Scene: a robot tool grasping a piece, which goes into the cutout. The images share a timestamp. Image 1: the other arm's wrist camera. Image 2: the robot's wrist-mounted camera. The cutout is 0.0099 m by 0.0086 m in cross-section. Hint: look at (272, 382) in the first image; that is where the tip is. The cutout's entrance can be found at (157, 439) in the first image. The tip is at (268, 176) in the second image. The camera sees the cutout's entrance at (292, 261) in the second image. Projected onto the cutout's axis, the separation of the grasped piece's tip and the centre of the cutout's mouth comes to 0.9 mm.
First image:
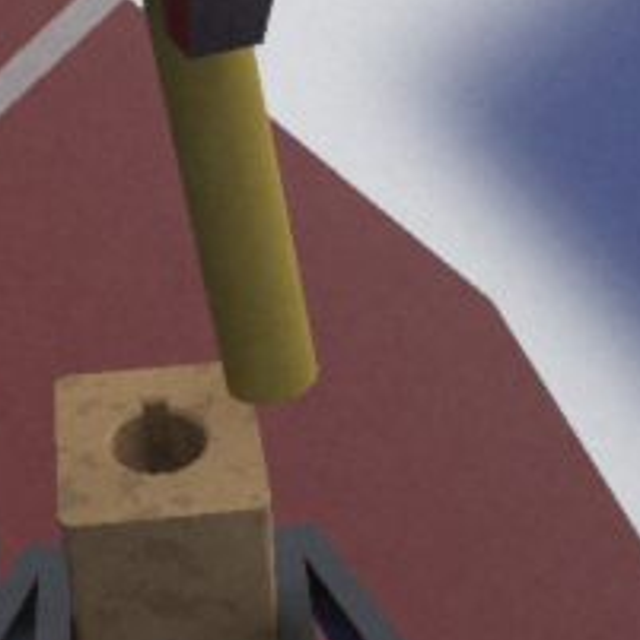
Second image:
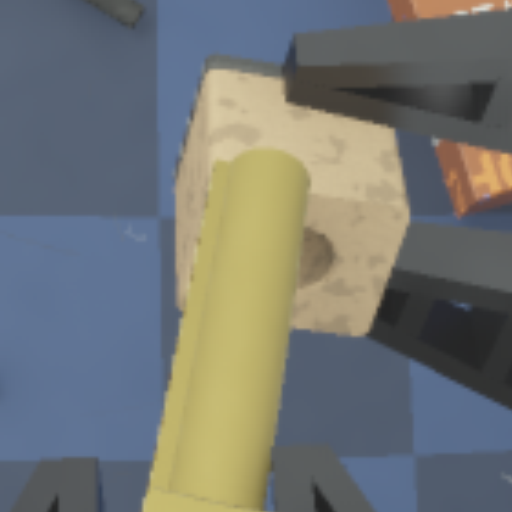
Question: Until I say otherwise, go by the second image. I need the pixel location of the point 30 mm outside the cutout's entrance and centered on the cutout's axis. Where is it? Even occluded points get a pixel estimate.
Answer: (313, 471)
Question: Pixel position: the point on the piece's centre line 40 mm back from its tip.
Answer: (215, 493)
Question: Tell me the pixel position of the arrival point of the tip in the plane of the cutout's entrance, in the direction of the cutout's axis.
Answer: (268, 171)
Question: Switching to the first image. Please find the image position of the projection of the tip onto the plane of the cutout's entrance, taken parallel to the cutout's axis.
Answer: (273, 390)
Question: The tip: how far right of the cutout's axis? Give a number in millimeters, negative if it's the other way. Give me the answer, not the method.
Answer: 11
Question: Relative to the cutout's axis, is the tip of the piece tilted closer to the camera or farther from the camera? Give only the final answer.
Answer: Closer
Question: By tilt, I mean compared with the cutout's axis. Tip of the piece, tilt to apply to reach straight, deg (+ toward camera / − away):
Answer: -7.7°
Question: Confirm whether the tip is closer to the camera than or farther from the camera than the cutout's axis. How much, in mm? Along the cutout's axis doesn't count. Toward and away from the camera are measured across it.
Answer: Farther, 6 mm
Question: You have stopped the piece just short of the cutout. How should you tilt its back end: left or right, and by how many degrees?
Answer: Right, 7.0°
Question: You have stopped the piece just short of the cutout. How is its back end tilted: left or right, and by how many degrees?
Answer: Left, 7.0°
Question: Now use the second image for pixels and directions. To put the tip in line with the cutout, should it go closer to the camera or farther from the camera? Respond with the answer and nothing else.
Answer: Farther
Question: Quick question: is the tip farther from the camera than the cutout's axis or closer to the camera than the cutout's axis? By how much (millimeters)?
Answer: Closer, 12 mm
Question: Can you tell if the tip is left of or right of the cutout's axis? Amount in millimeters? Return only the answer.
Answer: Left, 2 mm
